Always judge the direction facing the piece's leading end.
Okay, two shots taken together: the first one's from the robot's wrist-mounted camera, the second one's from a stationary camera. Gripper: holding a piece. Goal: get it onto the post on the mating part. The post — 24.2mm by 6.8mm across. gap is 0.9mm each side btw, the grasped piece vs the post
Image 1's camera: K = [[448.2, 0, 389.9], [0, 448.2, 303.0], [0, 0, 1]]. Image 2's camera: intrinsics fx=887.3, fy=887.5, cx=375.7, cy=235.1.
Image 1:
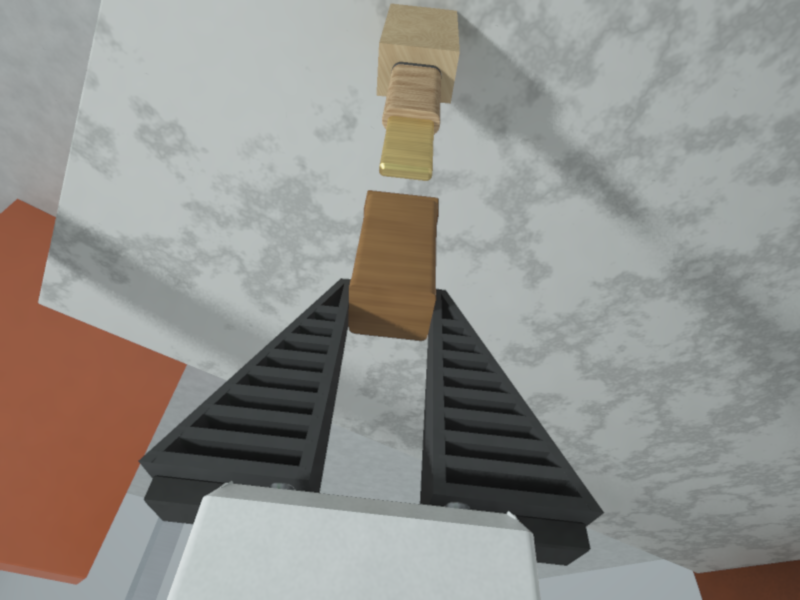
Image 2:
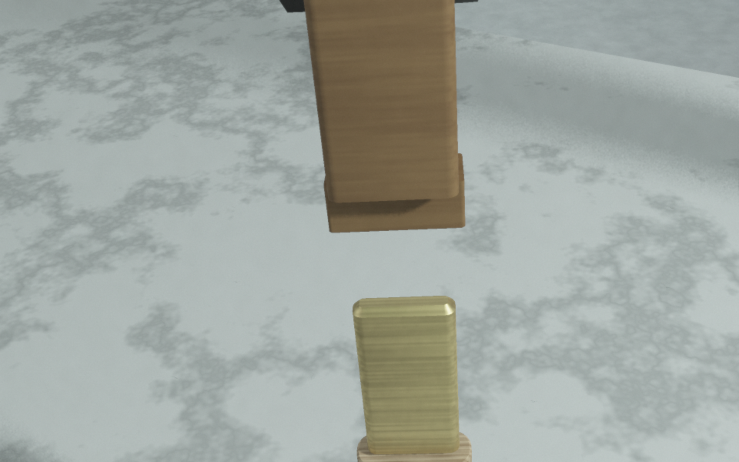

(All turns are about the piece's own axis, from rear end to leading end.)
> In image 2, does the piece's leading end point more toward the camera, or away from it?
Away
